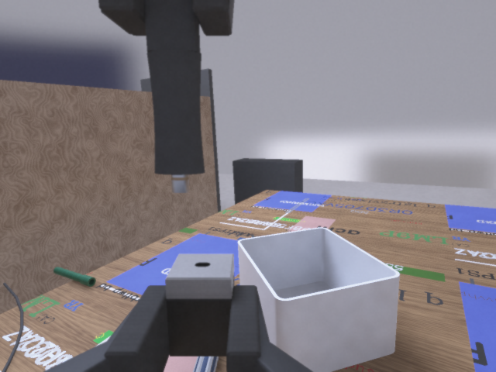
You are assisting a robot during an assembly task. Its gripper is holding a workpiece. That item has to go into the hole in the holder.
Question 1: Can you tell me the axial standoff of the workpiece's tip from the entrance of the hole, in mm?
22.7 mm
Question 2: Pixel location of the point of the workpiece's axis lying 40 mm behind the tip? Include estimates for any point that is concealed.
(172, 15)
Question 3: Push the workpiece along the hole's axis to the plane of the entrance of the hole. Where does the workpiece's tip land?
(184, 276)
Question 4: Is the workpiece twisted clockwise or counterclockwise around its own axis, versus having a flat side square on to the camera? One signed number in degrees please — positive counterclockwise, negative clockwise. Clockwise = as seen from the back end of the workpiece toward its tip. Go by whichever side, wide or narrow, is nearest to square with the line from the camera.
-13
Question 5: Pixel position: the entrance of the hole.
(202, 264)
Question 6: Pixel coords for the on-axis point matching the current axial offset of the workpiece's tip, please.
(200, 186)
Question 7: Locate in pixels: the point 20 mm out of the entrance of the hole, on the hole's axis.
(200, 196)
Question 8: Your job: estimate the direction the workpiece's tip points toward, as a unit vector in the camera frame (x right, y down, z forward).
[0.00, 0.98, 0.20]
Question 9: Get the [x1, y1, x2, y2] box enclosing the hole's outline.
[194, 262, 210, 266]
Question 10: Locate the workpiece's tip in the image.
(180, 191)
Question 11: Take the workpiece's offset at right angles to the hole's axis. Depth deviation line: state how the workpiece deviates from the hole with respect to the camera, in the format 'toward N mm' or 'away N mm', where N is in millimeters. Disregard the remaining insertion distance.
toward 5.7 mm
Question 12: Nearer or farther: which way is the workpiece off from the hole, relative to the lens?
Nearer
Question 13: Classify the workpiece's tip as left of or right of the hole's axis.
Left
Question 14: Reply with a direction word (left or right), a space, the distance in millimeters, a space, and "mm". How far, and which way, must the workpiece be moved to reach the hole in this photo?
right 4.9 mm
